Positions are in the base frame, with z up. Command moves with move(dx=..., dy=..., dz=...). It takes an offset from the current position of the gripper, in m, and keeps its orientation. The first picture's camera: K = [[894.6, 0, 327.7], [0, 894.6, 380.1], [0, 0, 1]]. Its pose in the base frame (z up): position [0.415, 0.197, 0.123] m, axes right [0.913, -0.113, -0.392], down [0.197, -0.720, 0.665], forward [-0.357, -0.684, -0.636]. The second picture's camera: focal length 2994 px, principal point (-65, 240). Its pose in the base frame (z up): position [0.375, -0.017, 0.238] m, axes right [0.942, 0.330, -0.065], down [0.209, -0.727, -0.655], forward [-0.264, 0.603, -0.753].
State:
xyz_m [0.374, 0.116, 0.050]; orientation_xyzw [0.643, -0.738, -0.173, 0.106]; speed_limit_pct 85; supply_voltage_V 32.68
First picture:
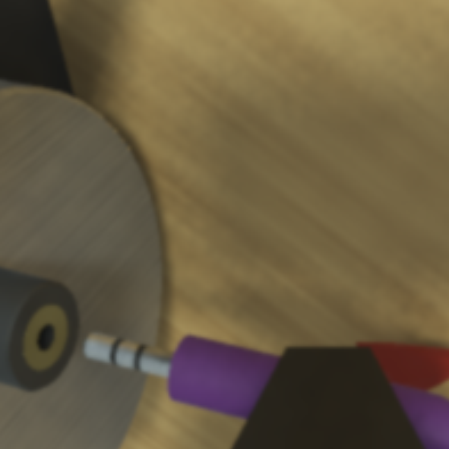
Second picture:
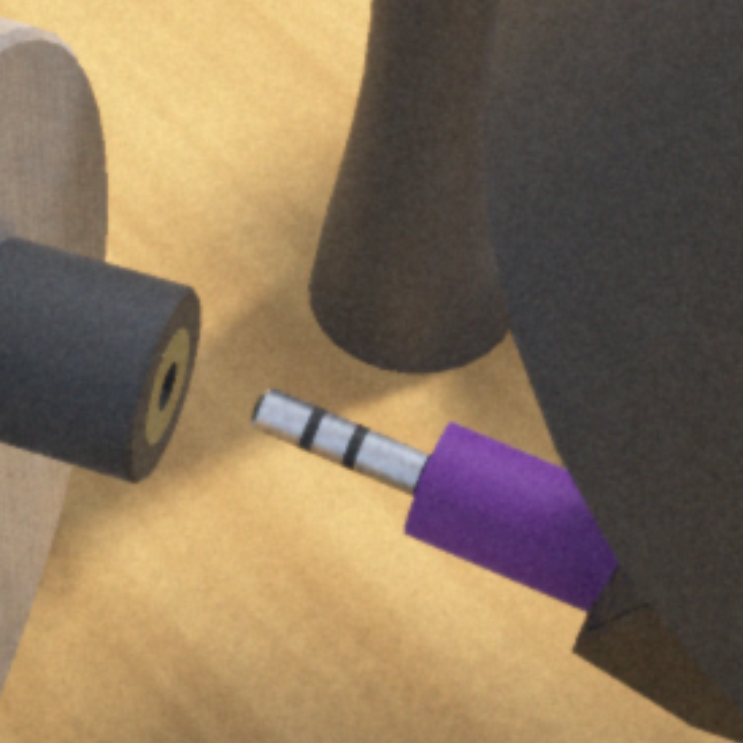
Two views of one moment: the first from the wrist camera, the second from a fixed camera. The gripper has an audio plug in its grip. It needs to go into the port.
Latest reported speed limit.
85%
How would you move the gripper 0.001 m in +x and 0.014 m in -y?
move(dx=0.001, dy=-0.014, dz=0.000)
